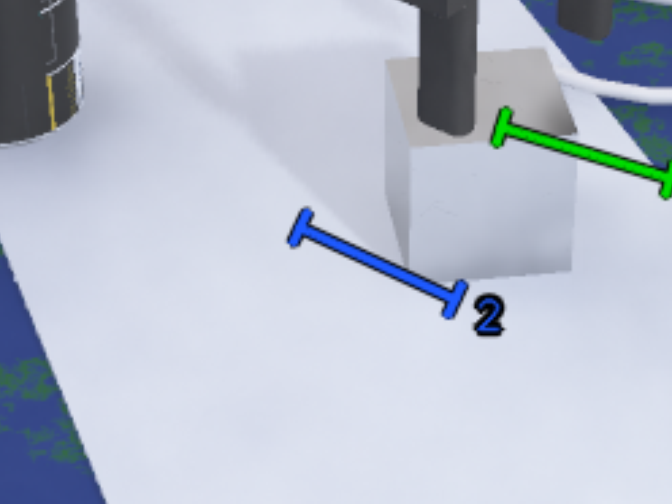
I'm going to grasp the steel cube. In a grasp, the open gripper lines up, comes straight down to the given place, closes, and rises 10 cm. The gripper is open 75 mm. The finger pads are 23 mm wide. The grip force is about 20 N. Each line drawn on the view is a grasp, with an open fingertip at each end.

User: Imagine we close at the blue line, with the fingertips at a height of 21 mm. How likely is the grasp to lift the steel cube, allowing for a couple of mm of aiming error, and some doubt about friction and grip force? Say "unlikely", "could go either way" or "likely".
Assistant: unlikely
